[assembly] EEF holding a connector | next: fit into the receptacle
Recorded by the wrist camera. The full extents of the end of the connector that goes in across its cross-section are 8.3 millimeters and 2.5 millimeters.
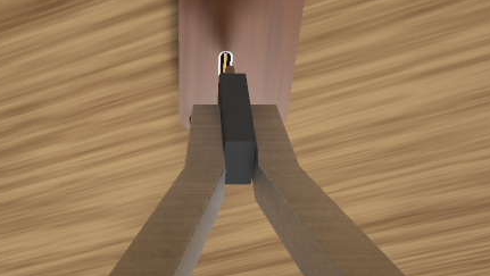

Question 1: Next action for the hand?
Shift the connector 0.7 mm left and 0.7 mm away from the camera. Then push it straight in.
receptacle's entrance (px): (225, 65)
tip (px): (229, 77)
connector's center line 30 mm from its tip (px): (238, 158)
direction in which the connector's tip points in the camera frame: [0.00, -0.59, 0.81]
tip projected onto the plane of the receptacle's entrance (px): (227, 62)
